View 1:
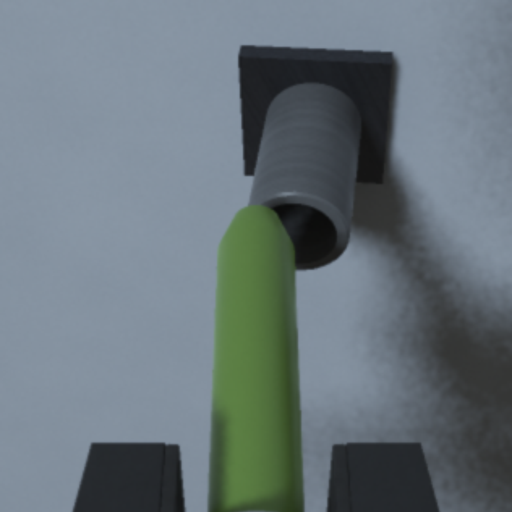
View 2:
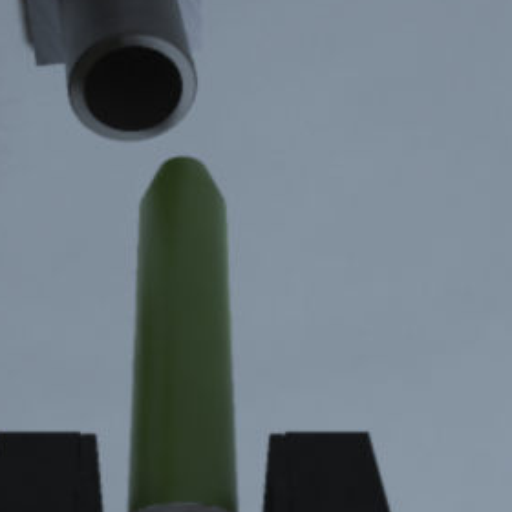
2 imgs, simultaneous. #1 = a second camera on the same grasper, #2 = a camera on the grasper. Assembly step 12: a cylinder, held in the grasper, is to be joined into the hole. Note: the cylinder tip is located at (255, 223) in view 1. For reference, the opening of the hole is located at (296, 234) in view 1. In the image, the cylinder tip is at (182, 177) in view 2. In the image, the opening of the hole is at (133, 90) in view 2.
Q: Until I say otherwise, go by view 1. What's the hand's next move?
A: Swing the cylinder's back end 7 degrees left and 3 degrees to the far side, pivoting on its tip. Shift the cylinder 6 mm right and 8 mm to the far side. Then slide it straight in.
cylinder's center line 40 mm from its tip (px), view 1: (255, 454)
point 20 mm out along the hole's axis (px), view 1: (280, 334)
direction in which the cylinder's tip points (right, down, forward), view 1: [0.00, -0.72, 0.69]
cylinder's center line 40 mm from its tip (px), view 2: (182, 439)
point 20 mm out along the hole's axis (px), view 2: (151, 191)
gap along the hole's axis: 7 mm
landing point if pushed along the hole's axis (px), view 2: (175, 142)
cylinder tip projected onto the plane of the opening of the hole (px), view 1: (262, 189)
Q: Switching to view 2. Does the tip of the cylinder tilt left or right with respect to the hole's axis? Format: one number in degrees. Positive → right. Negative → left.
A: 8
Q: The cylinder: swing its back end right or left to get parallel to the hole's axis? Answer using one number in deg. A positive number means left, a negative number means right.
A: -8
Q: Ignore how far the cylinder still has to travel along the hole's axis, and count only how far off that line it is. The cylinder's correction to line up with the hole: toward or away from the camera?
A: Toward
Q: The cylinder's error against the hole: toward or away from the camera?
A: Away
